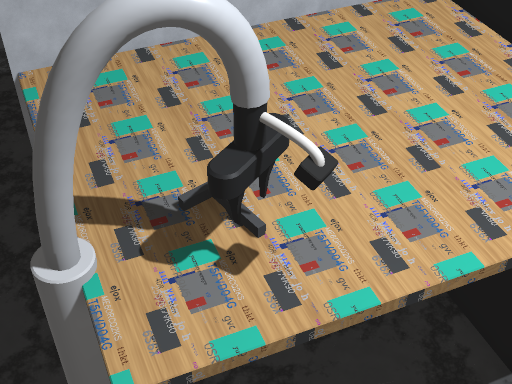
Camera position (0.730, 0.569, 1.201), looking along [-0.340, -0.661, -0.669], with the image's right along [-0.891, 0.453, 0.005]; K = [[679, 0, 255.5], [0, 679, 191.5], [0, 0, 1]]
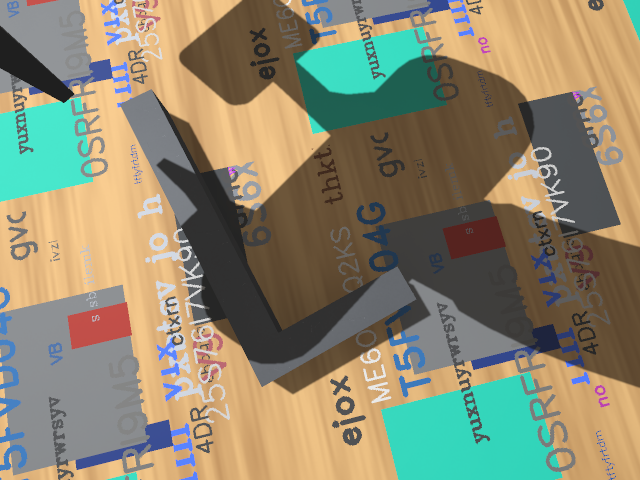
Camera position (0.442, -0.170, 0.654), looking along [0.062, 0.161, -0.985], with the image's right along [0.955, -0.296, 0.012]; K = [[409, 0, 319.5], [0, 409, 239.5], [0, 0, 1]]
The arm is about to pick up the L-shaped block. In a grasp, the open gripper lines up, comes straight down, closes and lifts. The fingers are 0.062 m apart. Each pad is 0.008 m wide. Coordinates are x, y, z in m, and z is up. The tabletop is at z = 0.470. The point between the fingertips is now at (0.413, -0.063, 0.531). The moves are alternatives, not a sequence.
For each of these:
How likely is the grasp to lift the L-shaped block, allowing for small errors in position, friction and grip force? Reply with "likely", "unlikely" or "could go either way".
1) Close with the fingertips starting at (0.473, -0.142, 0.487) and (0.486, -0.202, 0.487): likely
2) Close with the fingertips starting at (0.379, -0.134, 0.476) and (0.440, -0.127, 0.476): likely
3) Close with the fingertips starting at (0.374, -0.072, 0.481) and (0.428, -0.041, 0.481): unlikely
